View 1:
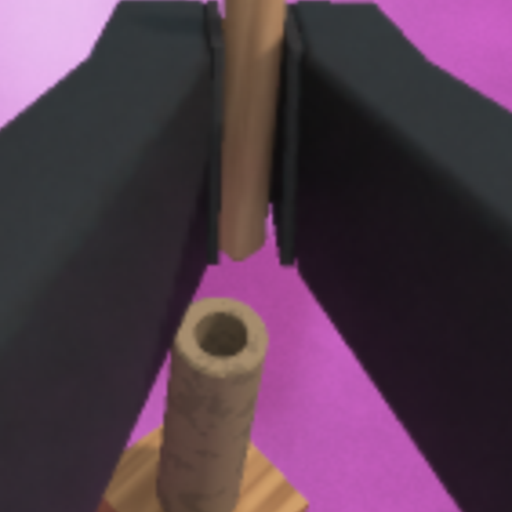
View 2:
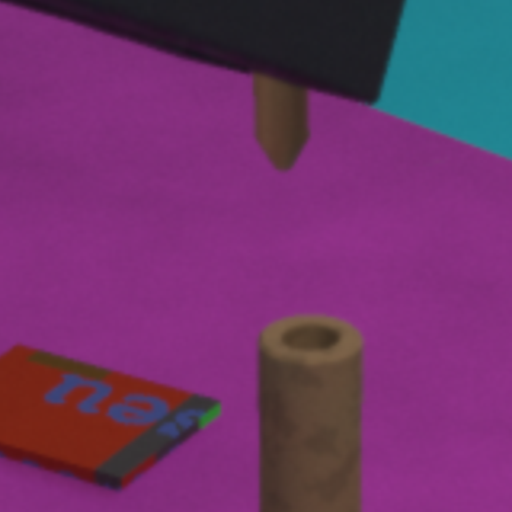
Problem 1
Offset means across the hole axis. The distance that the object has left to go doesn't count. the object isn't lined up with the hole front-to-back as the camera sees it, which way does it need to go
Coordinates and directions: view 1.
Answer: back, away from the camera
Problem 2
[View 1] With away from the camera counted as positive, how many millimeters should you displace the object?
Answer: 4.1 mm
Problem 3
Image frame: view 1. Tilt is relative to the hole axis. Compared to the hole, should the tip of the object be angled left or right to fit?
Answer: Left.
